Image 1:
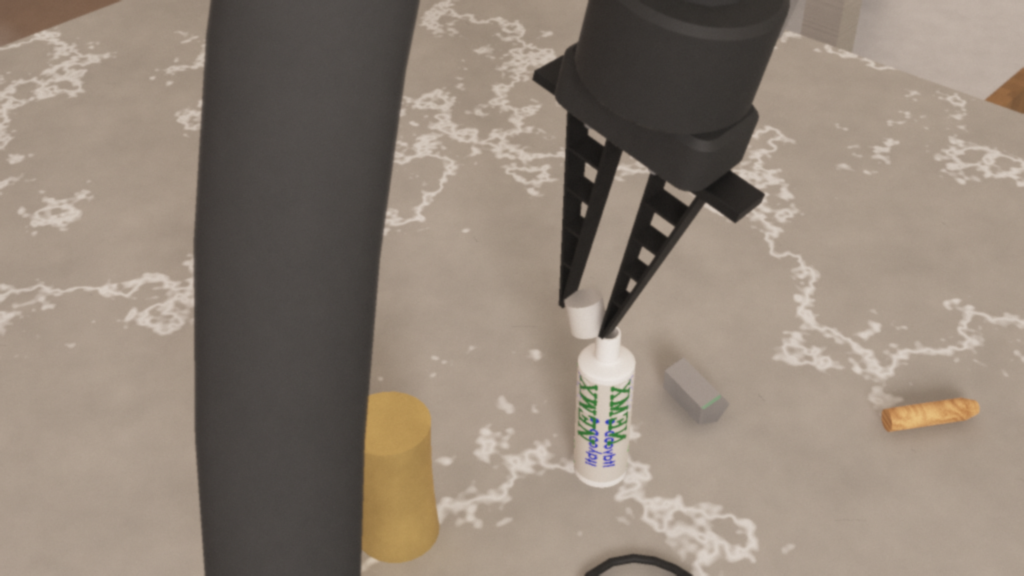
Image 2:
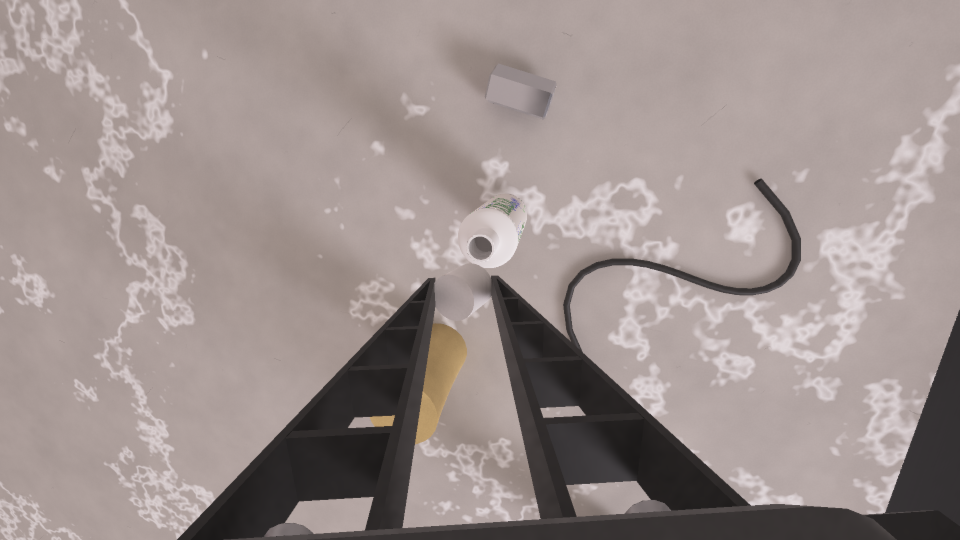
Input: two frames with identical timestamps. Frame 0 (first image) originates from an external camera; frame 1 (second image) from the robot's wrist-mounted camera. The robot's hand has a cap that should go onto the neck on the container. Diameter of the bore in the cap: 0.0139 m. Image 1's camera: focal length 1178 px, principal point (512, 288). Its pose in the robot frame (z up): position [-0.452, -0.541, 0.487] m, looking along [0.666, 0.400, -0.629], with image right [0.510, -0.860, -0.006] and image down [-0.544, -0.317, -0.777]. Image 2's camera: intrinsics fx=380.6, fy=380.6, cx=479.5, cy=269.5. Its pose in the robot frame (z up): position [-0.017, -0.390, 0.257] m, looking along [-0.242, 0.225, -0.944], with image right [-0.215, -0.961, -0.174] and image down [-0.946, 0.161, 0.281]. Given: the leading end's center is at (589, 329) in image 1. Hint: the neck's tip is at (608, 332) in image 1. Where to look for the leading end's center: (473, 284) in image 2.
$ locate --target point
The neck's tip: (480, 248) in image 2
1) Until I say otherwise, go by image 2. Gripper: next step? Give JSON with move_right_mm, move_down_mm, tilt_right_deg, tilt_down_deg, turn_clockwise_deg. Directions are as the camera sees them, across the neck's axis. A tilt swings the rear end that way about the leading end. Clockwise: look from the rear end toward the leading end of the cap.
{"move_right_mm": 1.3, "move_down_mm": -13.3, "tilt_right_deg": 16, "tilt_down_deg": 0, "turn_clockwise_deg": 0}

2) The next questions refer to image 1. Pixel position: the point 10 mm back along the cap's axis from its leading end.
(586, 311)

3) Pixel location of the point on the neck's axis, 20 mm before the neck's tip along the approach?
(610, 301)

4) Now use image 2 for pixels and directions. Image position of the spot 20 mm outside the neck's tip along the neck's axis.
(471, 260)

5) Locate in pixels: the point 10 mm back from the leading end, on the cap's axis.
(461, 291)

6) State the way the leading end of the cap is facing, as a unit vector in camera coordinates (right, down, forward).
[0.44, -0.26, 0.86]

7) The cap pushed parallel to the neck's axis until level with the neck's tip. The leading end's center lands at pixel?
(477, 277)

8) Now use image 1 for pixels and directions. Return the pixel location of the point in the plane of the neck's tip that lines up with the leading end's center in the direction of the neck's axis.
(589, 344)
